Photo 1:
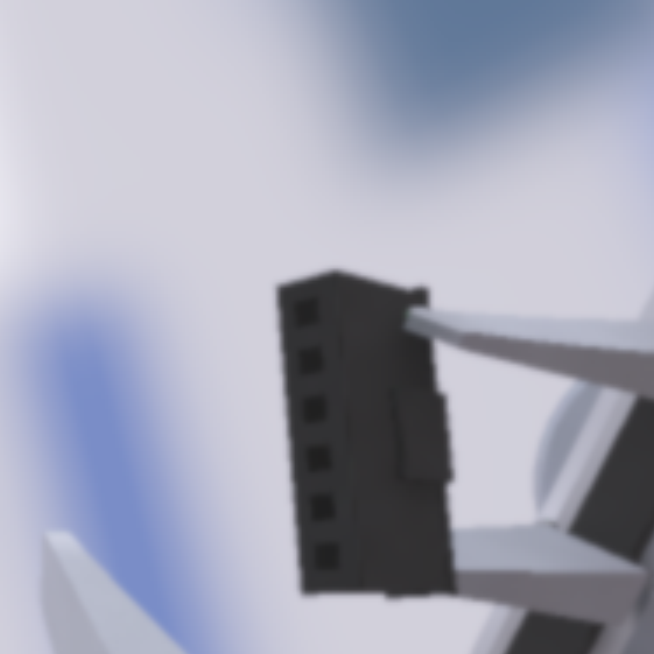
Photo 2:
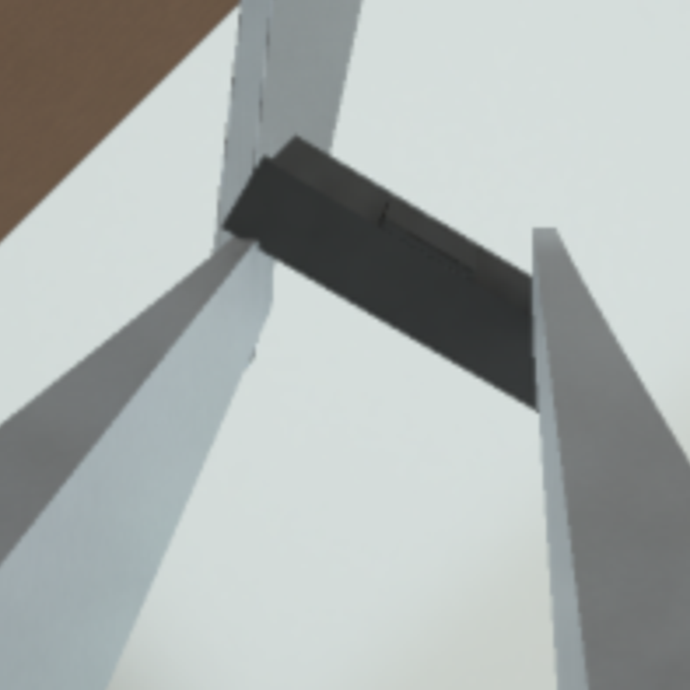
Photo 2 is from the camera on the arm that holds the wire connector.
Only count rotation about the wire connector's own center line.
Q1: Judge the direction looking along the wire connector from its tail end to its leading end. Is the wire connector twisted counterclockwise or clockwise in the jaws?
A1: clockwise
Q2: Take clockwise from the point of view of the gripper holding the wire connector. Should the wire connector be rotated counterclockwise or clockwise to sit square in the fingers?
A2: counterclockwise
